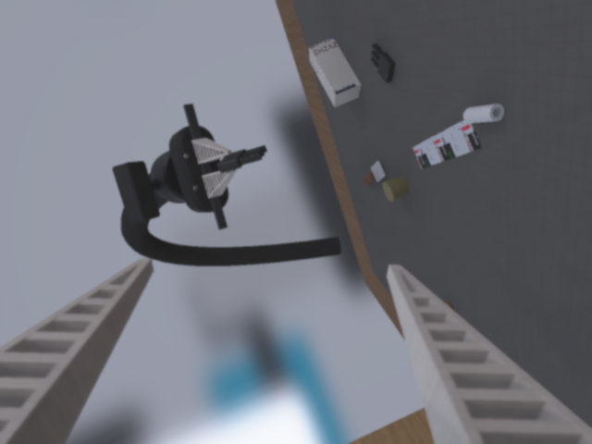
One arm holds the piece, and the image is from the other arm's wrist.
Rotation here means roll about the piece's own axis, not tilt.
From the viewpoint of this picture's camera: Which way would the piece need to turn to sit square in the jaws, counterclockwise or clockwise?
Clockwise

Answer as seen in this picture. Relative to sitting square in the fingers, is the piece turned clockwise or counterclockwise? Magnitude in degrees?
19° counterclockwise

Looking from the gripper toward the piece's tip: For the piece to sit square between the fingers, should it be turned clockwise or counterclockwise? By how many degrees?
19° counterclockwise
